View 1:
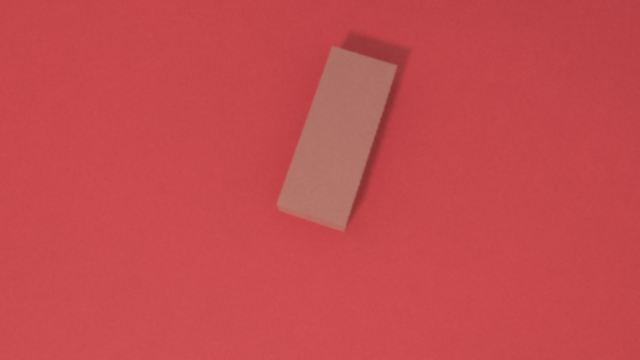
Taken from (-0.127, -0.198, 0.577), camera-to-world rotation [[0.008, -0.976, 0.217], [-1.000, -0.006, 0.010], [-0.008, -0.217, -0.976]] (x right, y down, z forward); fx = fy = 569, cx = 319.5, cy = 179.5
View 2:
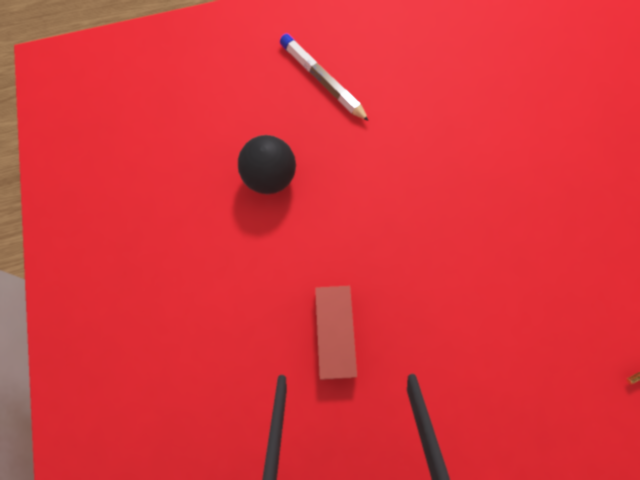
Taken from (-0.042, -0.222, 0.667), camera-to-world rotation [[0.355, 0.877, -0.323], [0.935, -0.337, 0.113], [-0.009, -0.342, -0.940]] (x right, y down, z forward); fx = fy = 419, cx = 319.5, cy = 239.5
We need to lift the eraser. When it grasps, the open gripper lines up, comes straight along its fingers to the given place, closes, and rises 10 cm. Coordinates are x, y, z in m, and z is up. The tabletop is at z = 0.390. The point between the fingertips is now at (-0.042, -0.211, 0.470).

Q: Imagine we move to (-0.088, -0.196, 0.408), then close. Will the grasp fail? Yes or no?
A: Yes

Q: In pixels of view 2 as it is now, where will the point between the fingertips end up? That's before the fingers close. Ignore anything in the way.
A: (336, 302)

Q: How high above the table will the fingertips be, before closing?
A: 0.018 m

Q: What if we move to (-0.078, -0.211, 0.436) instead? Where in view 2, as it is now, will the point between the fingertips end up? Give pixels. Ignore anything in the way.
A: (319, 319)

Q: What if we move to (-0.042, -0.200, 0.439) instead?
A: (363, 375)
